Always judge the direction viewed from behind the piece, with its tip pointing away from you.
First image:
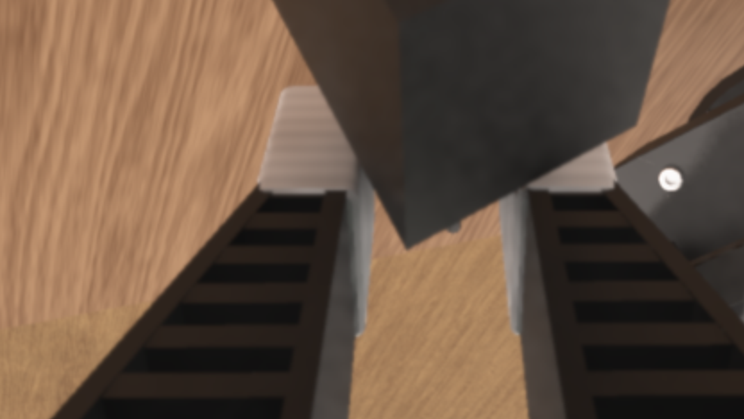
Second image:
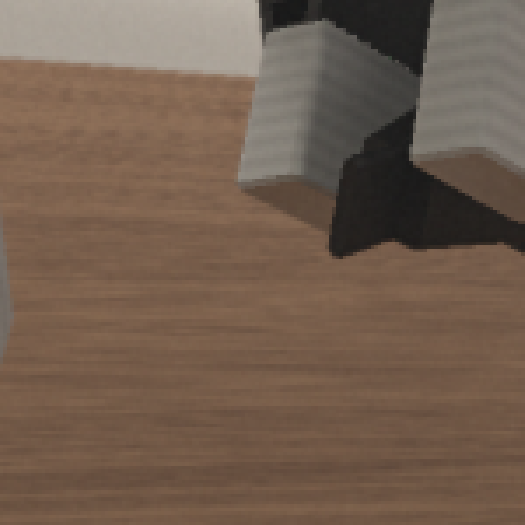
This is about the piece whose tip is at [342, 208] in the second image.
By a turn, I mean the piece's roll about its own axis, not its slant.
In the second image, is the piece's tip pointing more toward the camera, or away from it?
Toward
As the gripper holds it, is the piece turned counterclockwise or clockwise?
Counterclockwise
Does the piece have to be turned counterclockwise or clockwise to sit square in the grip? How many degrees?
Clockwise, 29°
